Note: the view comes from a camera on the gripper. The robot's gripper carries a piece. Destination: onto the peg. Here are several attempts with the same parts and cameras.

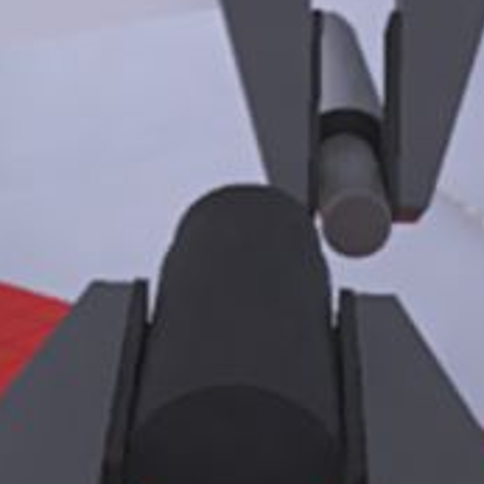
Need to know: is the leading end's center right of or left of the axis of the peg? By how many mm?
Left, 12.9 mm

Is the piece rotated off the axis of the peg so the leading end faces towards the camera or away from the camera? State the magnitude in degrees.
Towards, 9.5°
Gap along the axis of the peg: 14.7 mm

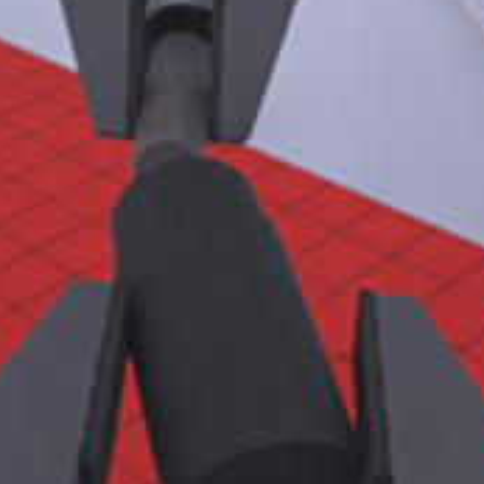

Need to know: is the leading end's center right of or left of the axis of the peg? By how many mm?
Right, 2.8 mm

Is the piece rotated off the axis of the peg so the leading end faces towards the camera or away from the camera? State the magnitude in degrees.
Towards, 6.0°
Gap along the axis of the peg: 14.1 mm
